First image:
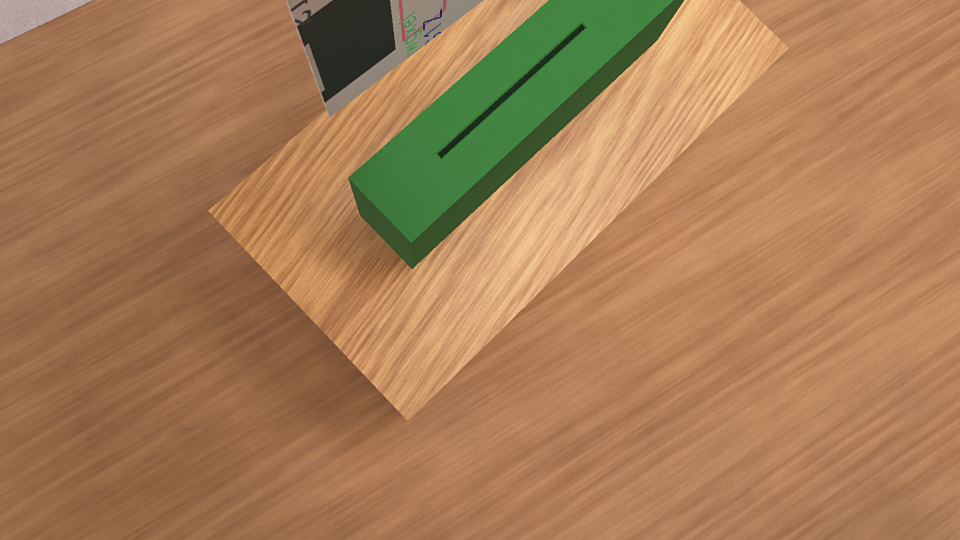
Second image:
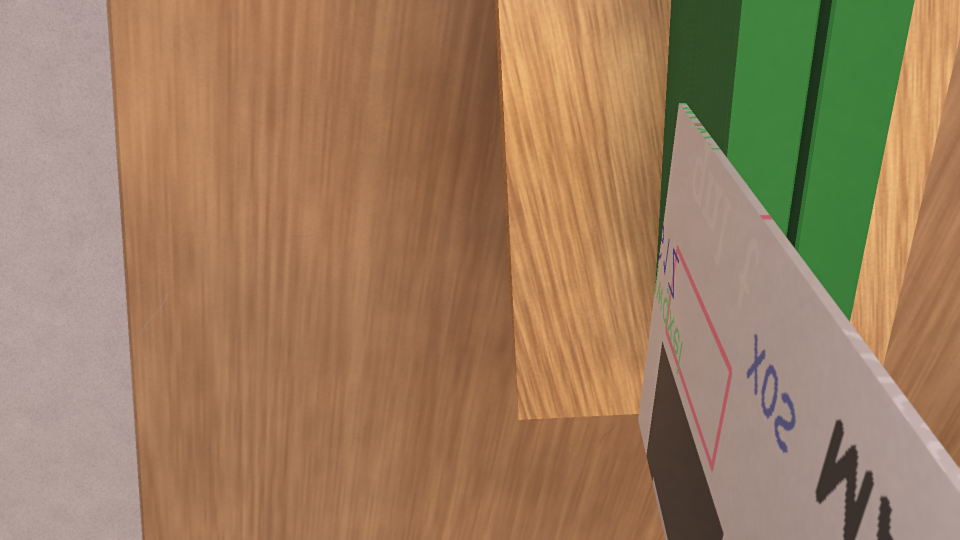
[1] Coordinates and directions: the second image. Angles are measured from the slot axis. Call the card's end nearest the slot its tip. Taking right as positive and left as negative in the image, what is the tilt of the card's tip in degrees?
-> 2°

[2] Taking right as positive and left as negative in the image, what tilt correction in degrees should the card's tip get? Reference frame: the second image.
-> -2°

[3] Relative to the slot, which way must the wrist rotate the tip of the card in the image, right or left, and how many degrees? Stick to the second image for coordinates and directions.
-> Left, 2 degrees

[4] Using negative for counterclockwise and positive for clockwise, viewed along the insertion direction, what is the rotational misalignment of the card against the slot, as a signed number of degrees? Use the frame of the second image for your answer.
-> +4°

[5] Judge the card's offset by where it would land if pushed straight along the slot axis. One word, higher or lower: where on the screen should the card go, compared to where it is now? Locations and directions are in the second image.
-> higher

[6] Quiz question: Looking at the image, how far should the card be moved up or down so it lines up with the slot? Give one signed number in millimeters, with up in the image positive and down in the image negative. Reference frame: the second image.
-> +17 mm

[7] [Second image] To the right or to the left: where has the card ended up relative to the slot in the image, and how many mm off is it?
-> To the left, 22 mm
